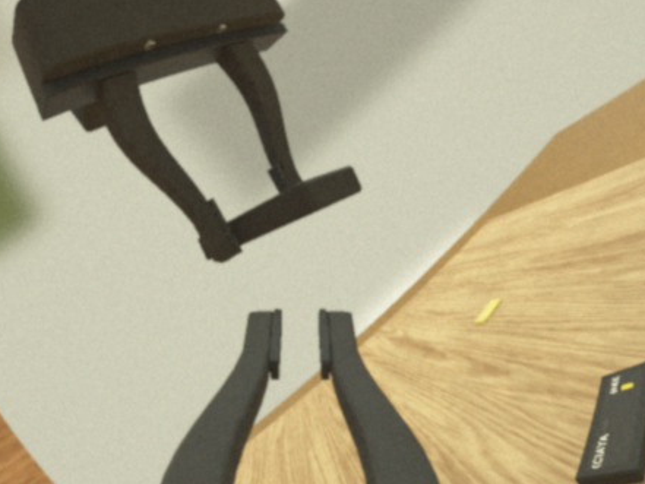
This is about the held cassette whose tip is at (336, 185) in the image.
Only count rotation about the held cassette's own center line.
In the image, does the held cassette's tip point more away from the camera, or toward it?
Toward

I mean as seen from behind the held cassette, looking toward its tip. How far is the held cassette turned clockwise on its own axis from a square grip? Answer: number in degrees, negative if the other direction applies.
-7

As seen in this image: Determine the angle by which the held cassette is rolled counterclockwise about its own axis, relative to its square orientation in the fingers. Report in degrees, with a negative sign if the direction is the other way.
-7

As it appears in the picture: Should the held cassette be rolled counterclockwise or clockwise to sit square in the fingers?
Counterclockwise

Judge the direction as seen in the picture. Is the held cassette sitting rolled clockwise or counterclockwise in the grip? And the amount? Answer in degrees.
7° clockwise
